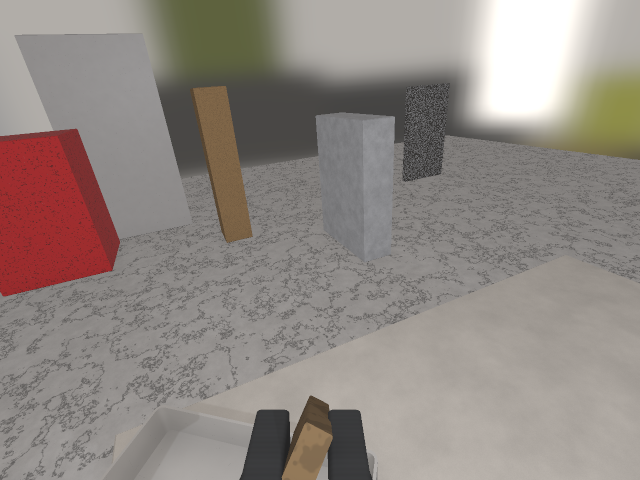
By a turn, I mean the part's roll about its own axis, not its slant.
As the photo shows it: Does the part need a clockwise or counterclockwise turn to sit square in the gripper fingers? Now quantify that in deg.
25.1 degrees counterclockwise
